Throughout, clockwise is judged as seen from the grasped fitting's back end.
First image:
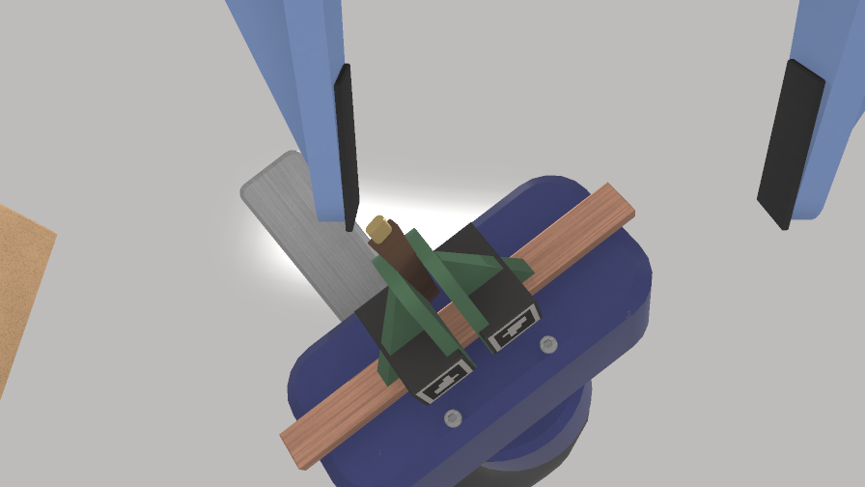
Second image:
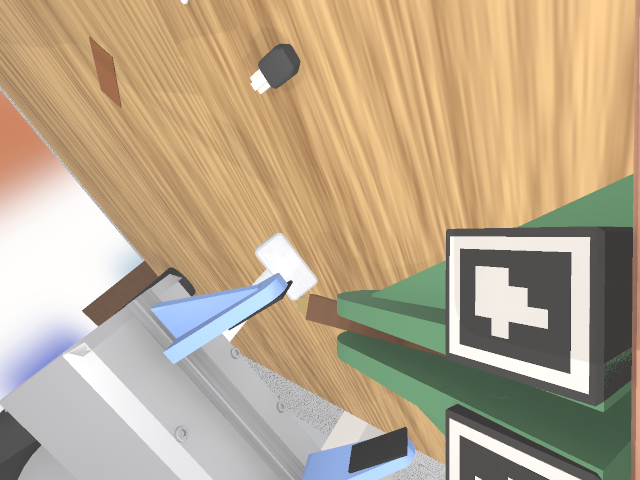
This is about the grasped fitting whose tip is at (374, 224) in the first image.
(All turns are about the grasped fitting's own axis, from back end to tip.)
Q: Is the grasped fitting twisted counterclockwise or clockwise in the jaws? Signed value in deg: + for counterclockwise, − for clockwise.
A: -12
